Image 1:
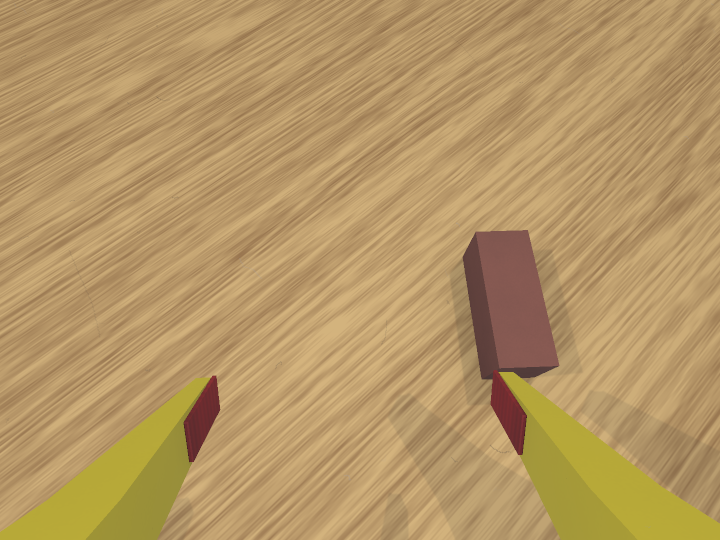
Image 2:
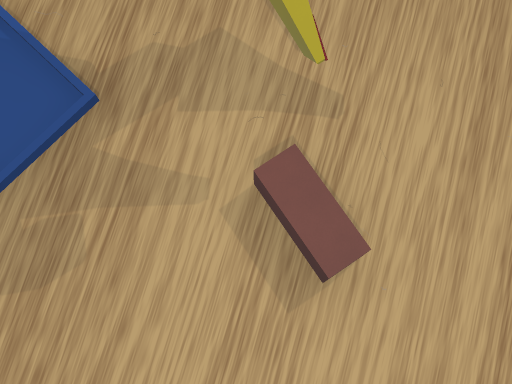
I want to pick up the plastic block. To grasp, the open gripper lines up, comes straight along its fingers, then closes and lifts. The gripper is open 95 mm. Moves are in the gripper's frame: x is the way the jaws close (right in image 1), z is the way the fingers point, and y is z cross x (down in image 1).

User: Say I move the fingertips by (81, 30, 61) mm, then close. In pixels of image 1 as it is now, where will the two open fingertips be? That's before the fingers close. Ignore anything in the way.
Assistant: (421, 376) and (607, 372)

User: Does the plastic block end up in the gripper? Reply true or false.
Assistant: true
